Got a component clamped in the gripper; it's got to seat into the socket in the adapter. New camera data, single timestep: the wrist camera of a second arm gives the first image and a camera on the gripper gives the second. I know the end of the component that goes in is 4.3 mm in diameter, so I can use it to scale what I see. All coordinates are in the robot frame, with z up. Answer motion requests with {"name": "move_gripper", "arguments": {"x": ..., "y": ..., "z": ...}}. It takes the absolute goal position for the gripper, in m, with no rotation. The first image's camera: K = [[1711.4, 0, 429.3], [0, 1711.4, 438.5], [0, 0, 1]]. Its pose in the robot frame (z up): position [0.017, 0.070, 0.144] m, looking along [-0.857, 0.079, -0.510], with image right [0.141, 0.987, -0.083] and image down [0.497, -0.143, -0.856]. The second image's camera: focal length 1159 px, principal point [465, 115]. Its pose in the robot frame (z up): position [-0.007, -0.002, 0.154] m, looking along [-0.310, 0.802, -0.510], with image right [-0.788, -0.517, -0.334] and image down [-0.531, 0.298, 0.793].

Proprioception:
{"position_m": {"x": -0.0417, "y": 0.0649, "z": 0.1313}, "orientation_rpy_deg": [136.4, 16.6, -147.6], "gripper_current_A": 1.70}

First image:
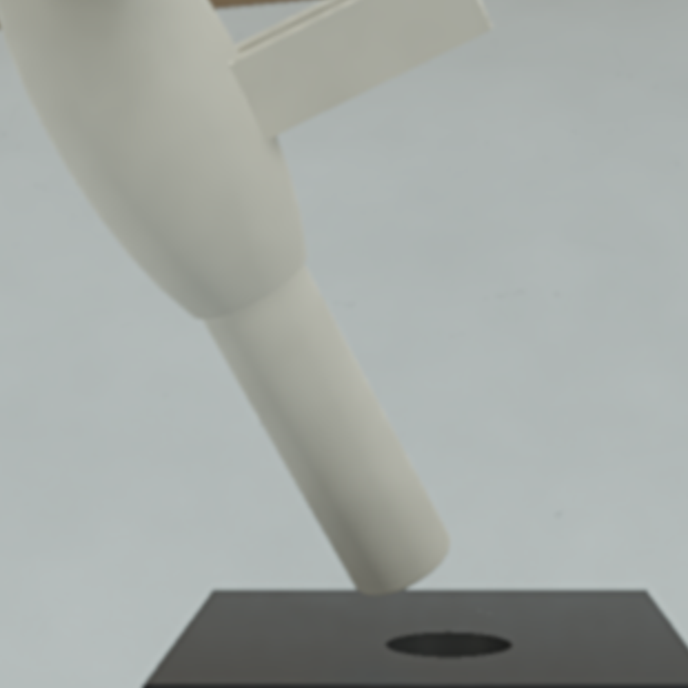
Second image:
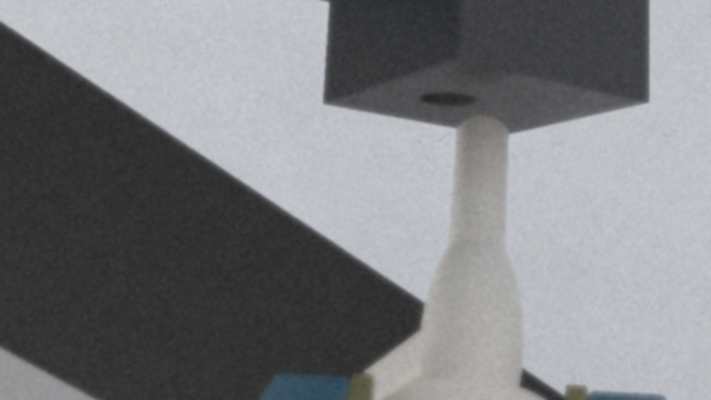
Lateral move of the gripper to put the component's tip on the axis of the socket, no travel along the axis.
{"name": "move_gripper", "arguments": {"x": -0.0394, "y": 0.0664, "z": 0.1321}}
